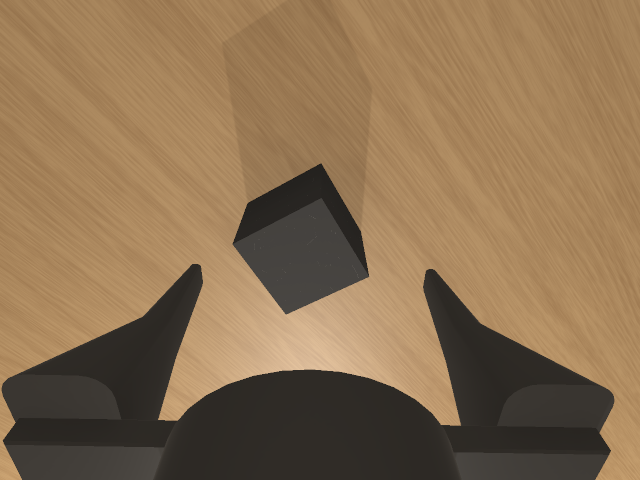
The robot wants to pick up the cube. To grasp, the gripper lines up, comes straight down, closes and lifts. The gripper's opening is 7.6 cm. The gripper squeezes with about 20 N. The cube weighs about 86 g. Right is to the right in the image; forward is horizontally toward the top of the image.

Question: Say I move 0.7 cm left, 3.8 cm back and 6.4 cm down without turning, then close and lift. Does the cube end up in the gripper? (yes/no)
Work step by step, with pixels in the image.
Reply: Open fingertips: (228, 268) and (375, 271)
Their height above the table: 2.7 cm
Way in: clear.
The fingers overlap it by 1.9 cm from their tips.
They meet a corner or a slope.
That's too steep for friction to hold.
Answer: no

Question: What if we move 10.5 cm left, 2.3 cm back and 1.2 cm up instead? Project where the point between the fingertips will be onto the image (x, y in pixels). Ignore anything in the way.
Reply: (7, 352)

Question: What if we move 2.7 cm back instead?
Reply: (312, 337)

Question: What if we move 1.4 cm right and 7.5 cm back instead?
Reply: (348, 423)

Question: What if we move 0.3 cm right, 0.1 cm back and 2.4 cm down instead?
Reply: (322, 244)

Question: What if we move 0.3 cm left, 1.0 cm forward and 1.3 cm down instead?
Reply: (305, 233)

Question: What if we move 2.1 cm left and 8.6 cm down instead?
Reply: (275, 184)

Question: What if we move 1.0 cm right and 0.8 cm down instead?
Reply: (341, 263)

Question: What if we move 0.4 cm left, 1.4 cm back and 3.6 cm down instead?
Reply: (305, 257)
